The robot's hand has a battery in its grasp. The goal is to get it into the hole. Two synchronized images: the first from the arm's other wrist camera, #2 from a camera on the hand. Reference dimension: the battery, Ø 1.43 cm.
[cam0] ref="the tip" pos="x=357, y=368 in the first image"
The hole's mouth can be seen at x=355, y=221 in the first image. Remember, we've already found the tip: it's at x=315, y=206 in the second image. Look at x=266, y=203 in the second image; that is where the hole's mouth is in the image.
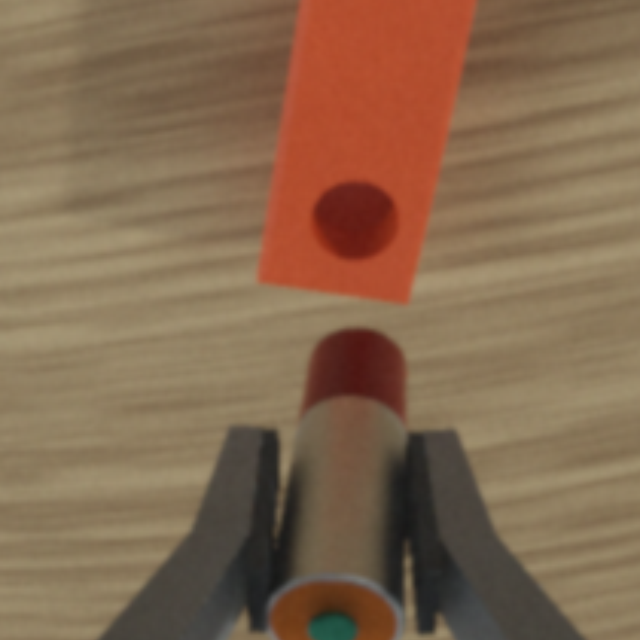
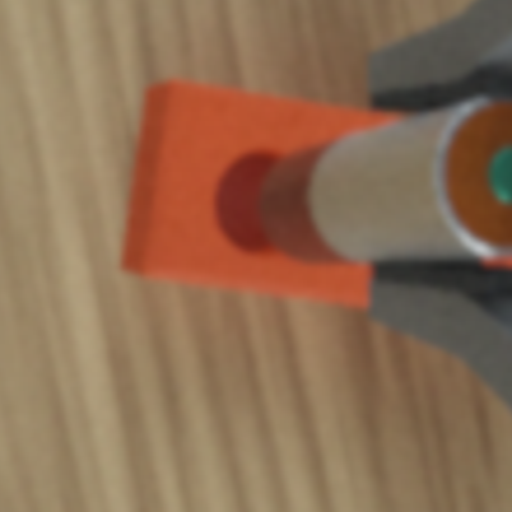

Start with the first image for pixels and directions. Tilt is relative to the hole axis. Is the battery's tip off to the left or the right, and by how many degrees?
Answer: The right, 3.6°

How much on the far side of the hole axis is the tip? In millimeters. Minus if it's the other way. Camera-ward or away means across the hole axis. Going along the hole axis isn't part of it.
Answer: 5.1

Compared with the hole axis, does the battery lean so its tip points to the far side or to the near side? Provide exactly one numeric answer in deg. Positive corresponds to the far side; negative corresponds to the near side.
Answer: 2.2
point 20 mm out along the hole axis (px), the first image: x=357, y=275
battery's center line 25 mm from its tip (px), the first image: x=347, y=475
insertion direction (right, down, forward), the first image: [0.02, -0.33, 0.94]
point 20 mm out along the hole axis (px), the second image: x=308, y=204
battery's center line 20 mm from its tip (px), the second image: x=379, y=196
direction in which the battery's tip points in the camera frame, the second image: [-0.33, 0.07, 0.94]
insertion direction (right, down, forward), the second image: [-0.30, 0.00, 0.95]
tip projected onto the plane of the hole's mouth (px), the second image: x=232, y=202
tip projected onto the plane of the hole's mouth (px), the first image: x=353, y=247

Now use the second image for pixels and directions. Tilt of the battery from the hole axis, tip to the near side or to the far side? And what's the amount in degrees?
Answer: near side, 1.8 degrees

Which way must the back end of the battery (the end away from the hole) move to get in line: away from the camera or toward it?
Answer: Toward it
